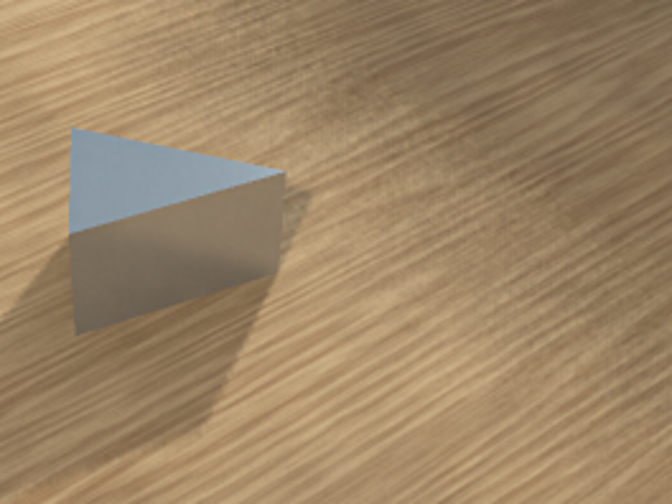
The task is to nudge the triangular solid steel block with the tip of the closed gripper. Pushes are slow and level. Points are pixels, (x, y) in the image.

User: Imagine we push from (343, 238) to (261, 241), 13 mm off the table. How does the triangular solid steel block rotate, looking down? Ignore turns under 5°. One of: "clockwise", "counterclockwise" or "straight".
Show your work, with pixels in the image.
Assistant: In the image, it goes mostly left.
The center of mass is at (142, 227). Projected to the push's height, it's at (143, 244).
The push's line passes through the center of mass.
Pushing left, through the center of mass, slides it with almost no turn.
Answer: straight
